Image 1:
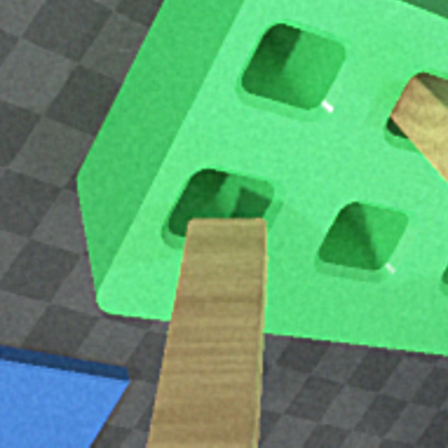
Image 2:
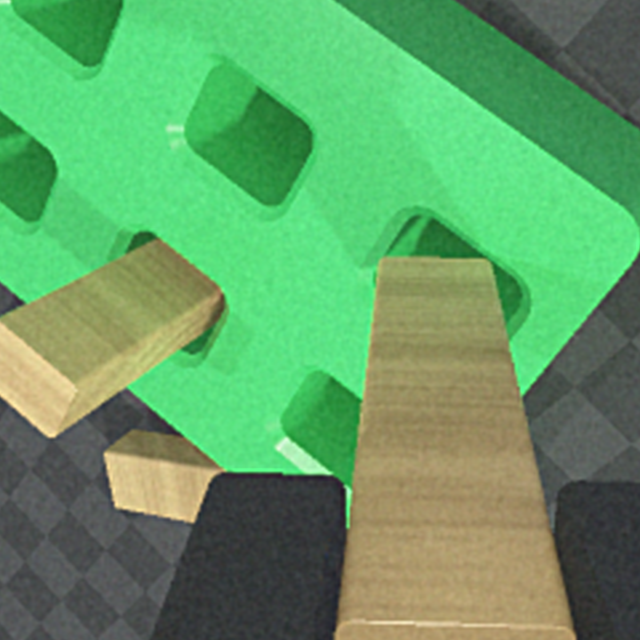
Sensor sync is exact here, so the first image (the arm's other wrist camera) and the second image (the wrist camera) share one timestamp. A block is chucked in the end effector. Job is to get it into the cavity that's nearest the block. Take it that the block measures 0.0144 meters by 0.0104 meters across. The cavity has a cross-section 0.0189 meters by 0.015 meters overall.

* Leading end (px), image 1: [228, 241]
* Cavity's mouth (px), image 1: [225, 213]
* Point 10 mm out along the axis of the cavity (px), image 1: [240, 250]
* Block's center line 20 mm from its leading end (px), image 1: [217, 335]
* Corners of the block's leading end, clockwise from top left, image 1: [188, 219], [266, 218], [268, 263], [191, 264]
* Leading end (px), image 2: [434, 295]
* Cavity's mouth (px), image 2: [440, 292]
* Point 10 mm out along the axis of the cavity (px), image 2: [413, 321]
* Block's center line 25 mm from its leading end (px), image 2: [438, 393]
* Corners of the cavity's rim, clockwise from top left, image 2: [412, 208], [528, 295], [468, 373], [359, 289]
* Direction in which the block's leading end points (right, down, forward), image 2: [0.02, -0.30, 0.95]
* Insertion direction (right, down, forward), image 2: [0.38, -0.29, 0.88]
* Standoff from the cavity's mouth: 5.3 mm
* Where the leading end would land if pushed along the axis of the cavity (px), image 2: [447, 281]
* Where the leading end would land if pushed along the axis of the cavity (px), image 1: [220, 222]

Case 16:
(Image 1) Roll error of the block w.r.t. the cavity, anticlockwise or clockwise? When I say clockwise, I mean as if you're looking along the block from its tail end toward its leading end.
Anticlockwise

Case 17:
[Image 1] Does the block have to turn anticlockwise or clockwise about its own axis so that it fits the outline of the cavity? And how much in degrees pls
30 deg clockwise

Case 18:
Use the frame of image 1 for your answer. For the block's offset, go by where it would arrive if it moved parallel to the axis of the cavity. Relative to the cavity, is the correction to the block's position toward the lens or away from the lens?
Toward the lens

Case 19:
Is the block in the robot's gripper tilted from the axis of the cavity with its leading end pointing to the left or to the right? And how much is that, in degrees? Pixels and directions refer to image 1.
21 deg right

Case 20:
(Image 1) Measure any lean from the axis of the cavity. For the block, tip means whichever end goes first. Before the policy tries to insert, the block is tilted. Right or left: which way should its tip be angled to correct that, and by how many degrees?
Left, 21 degrees
